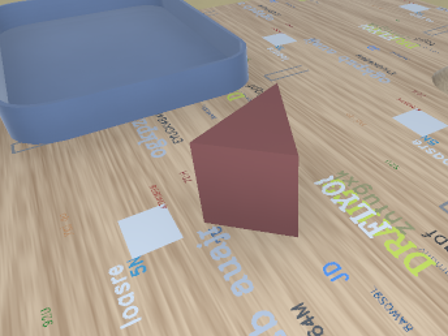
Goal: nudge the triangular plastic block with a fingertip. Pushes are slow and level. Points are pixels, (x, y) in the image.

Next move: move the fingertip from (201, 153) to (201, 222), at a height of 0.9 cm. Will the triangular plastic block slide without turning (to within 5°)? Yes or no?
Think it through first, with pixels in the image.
In the image, it goes mostly down.
The center of mass is at (258, 164). Projected to the push's height, it's at (260, 186).
The push's line passes left of the center of mass.
Pushing down, left of the center of mass, turns it counterclockwise.
Answer: No
